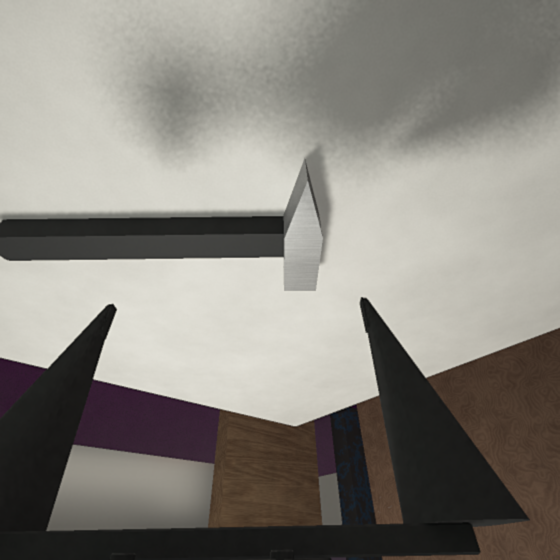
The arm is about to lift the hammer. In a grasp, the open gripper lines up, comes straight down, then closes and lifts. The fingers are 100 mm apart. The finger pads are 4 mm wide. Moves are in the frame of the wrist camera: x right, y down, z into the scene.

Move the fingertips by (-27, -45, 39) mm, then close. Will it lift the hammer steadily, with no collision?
No.

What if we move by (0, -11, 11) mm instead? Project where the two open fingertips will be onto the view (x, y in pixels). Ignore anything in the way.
(128, 279) and (353, 274)
